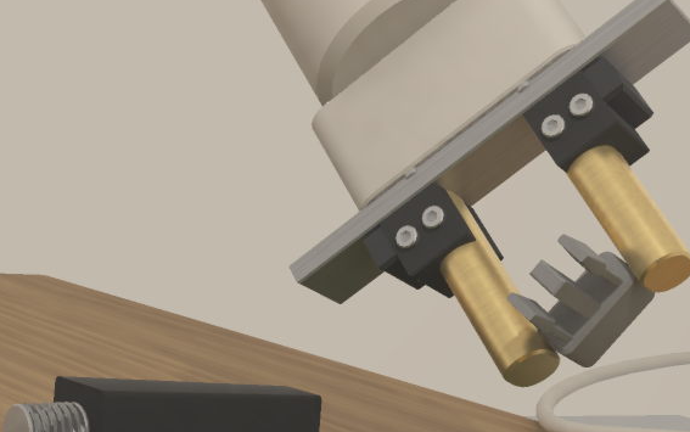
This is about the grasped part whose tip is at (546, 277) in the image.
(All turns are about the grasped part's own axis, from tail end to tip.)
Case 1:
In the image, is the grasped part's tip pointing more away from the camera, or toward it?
toward
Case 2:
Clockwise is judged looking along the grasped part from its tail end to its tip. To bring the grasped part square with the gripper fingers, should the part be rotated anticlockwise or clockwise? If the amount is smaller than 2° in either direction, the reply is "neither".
anticlockwise
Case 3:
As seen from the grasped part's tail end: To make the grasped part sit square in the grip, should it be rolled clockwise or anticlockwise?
anticlockwise
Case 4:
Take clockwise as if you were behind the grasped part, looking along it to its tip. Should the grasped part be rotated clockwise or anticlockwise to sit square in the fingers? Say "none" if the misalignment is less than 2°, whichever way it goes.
anticlockwise
